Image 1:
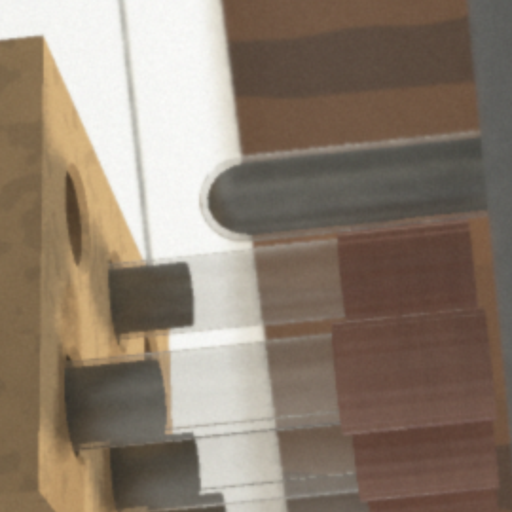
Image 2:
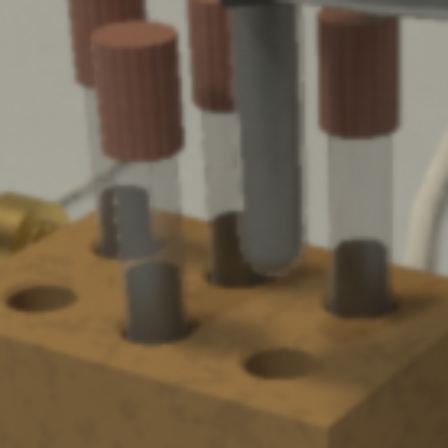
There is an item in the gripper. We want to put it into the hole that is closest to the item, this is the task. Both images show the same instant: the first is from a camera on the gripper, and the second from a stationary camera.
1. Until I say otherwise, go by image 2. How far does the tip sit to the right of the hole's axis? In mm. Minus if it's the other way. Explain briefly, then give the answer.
Tip at (275, 272), hole at (281, 359)
Gap along the axis ≈ 11.9 mm
Pushed straight in, it lands at (278, 360)
Its miss has a component of 3.6 px to the left
Scale that way ≈ 7.94 px/mm
Offset = 3.6 / 7.94 = 0.5 mm
Answer: -0.5

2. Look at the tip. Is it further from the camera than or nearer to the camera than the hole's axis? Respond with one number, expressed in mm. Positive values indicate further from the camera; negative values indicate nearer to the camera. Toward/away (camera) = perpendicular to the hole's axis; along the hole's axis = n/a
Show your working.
Image 2: tip at (275, 272), hole at (281, 359)
Image 1: tip at (200, 204), hole at (78, 218)
Let g be the gap along the axis, d the offset away from image 2's camera, and s the offset to the right in image 2
s ≈ -0.5 mm
In image 2 it looks 10.6 mm out along the axis: 0.89 g + 0.45 d = 10.6
In image 1 it looks -0.2 mm across the axis (down is positive): 1.0 d + 0.1 s = -0.2
Solving: g = 12.0 mm, d = -0.2 mm
Answer: -0.2
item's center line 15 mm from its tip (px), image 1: (353, 187)
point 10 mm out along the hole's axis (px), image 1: (179, 208)
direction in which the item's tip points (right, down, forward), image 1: [-0.99, 0.11, 0.04]
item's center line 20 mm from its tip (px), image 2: (269, 111)
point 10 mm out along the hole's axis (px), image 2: (279, 286)
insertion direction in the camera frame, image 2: [0.02, 0.82, 0.57]
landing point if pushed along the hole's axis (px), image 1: (78, 216)
